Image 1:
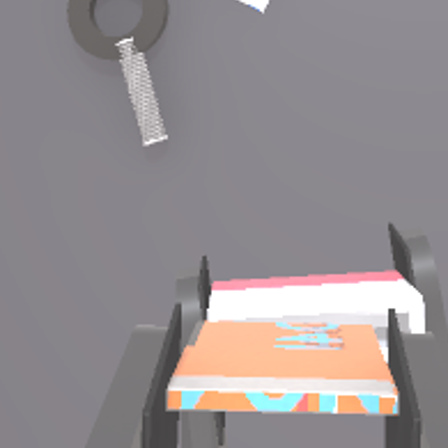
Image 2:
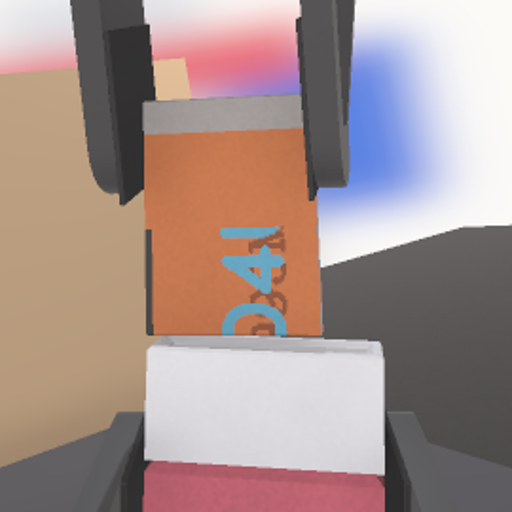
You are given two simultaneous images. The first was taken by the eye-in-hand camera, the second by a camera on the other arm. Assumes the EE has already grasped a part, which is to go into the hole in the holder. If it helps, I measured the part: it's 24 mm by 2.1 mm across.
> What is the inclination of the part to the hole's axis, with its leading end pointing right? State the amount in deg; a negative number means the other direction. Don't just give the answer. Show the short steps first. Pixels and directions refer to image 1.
Leading end at [284, 330]
30 mm back along its center line: [282, 396]
If it were straight, that would be at [297, 396]
The difference has a component of 14.5 px left
At about 9.46 px/mm, that's 14.5 / 9.46 = 1.5 mm
Its rear end leans asin(1.5 / 30) = 3° that way, so its leading end points right
So: 3
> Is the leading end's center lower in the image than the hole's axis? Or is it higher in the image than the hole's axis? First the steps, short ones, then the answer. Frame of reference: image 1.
Leading end at [284, 330], hole at [318, 336]
Gap along the axis ≈ 0.7 mm
Pushed straight in, it lands at [284, 329]
Its miss has a component of 7.1 px up in the image
Scale that way ≈ 7.78 px/mm
Offset = 7.1 / 7.78 = 0.9 mm
So: Higher
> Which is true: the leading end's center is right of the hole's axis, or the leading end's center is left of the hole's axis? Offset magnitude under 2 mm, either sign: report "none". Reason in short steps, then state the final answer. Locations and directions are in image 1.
Leading end at [284, 330], hole at [318, 336]
Gap along the axis ≈ 0.7 mm
Pushed straight in, it lands at [284, 329]
Its miss has a component of 33.9 px left
Scale that way ≈ 7.19 px/mm
Offset = 33.9 / 7.19 = 4.7 mm
So: Left
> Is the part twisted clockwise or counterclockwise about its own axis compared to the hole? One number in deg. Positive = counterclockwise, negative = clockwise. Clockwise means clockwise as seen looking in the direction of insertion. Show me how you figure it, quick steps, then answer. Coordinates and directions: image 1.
Across its leading end, its midline runs from [197, 328] to [371, 332]
Matched to the hole, that would run from [197, 335] to [371, 326]
So it's rolled about 4° clockwise
So: -4
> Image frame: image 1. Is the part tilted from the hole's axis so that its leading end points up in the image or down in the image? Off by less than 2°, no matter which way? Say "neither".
neither
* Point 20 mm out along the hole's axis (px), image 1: [331, 376]
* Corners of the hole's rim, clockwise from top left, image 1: [222, 325], [410, 313], [412, 347], [223, 359]
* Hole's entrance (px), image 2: [267, 343]
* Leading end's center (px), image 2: [233, 334]
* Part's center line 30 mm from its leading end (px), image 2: [227, 111]
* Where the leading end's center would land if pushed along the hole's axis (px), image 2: [233, 339]
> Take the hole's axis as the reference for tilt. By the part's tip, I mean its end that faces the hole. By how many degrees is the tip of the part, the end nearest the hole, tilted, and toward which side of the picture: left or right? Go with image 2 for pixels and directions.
3° to the right
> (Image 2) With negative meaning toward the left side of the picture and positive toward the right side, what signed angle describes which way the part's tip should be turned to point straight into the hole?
-3°
